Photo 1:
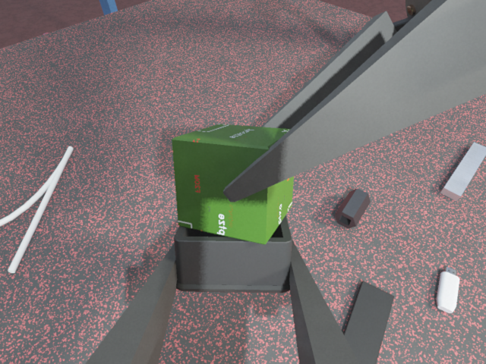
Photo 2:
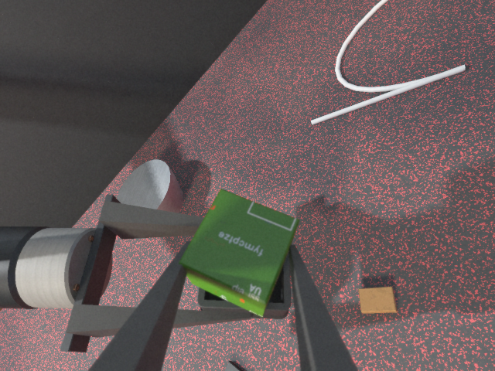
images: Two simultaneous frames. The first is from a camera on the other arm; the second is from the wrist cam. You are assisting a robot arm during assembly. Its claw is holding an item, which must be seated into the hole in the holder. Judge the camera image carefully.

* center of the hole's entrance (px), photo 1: (235, 215)
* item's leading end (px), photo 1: (239, 216)
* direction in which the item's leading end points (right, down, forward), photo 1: [-0.01, 0.94, 0.35]
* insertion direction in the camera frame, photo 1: [-0.01, 0.94, 0.35]
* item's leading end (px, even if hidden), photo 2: (242, 265)
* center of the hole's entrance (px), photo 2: (245, 262)
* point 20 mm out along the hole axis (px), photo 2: (245, 252)
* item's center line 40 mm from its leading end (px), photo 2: (241, 244)
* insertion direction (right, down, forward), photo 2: [0.00, 0.49, 0.87]
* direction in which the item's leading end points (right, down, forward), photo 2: [0.00, 0.49, 0.87]
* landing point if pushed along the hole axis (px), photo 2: (242, 265)
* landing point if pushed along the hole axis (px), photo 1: (239, 216)

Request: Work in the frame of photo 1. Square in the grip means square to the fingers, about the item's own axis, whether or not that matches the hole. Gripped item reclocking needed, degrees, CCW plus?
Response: +22°

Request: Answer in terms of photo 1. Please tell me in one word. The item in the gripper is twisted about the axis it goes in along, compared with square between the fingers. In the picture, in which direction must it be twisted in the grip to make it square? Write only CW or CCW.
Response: CCW

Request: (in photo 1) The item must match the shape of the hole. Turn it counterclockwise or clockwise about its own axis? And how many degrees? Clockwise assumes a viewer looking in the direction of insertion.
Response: counterclockwise, 22°

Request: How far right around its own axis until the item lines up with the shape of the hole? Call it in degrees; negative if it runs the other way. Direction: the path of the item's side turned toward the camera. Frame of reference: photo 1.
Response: 22

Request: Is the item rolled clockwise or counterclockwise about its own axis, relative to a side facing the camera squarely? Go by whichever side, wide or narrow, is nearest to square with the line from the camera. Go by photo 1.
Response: clockwise

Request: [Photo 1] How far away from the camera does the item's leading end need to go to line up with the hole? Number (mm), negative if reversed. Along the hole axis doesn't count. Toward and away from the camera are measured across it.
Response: 1.9

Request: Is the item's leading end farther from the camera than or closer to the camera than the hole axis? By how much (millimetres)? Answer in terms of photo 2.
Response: closer, 2.0 mm

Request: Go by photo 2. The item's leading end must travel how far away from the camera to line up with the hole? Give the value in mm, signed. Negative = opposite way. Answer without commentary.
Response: 2.0
